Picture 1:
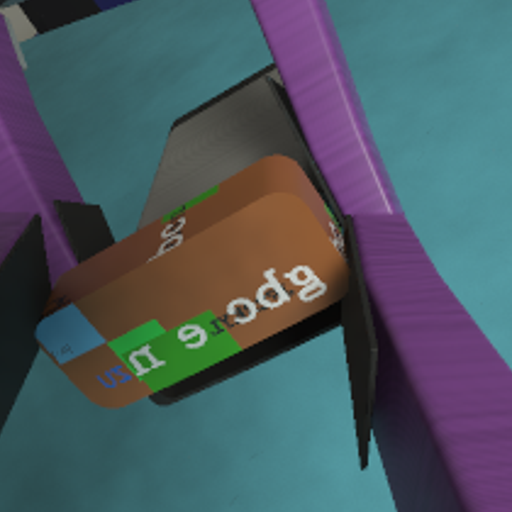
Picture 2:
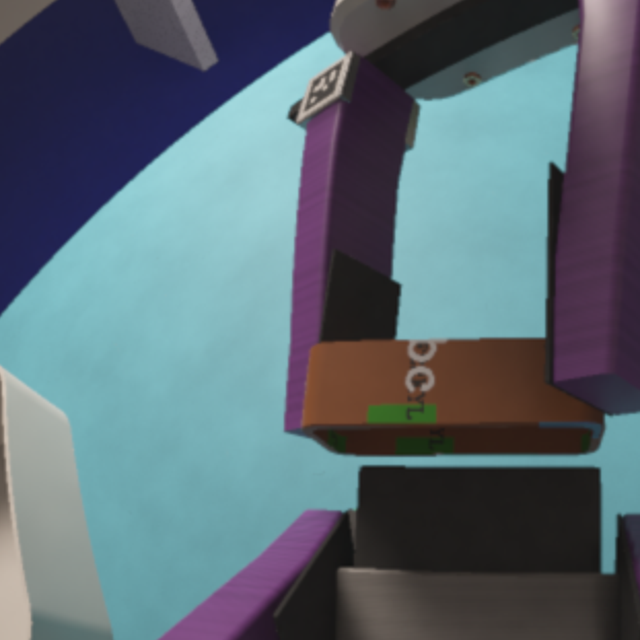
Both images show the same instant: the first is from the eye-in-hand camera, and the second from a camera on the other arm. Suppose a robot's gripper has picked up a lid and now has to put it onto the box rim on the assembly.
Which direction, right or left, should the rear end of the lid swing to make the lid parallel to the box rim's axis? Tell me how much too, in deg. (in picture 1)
Left, 1°

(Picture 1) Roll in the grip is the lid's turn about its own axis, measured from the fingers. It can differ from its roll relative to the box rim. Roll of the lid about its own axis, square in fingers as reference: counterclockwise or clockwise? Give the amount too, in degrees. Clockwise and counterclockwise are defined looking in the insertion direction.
Counterclockwise, 31°

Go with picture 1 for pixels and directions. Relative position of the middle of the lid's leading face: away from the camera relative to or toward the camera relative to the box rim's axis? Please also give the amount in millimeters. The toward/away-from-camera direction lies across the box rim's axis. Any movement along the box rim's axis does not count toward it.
Toward, 15 mm

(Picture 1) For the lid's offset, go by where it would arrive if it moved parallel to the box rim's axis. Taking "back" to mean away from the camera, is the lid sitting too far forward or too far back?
too far forward
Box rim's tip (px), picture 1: (233, 334)
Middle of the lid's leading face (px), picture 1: (193, 265)
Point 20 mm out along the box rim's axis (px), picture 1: (229, 405)
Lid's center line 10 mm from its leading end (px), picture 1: (189, 297)
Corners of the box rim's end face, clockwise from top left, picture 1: (108, 350), (320, 243), (365, 313), (159, 409)
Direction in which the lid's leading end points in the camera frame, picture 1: [-0.01, -0.33, 0.94]
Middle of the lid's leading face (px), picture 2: (453, 442)
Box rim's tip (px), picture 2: (481, 474)
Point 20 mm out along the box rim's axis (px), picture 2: (484, 376)
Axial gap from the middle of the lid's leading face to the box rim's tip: 2 mm
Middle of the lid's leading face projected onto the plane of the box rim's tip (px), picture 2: (453, 456)
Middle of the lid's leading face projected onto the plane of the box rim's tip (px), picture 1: (194, 258)
